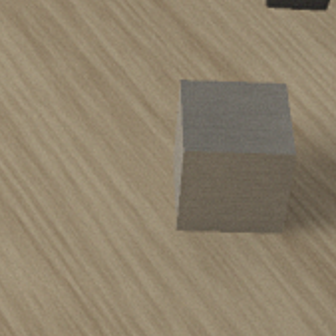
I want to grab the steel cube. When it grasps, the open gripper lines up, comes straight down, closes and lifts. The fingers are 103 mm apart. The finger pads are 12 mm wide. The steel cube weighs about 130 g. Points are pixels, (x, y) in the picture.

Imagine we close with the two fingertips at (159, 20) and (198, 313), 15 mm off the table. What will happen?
It's held firmly, and lifts cleanly.
